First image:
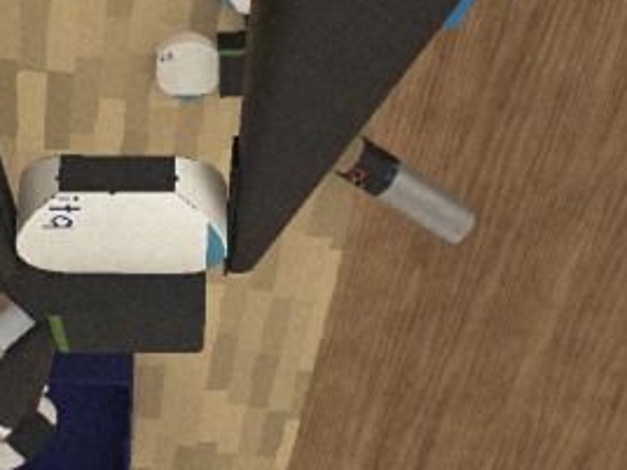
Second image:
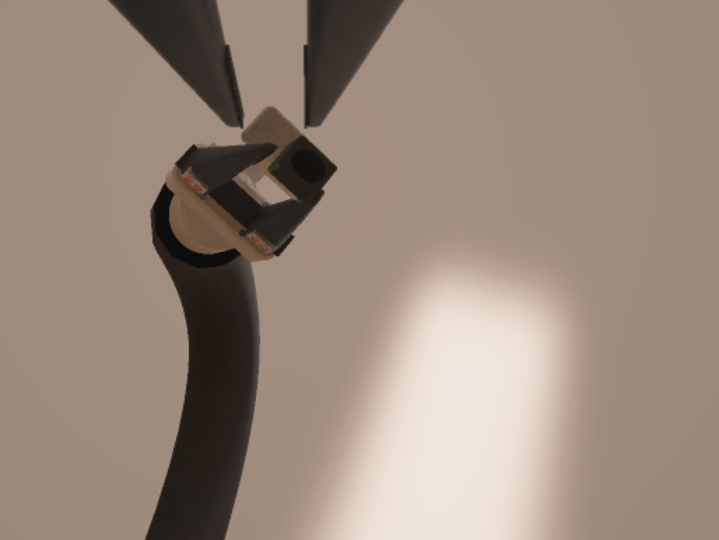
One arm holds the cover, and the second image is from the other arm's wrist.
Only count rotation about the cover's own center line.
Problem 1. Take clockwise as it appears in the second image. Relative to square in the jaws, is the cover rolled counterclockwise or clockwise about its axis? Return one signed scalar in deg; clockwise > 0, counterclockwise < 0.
0

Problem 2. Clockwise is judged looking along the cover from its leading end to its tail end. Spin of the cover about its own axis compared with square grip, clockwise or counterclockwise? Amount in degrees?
0 deg
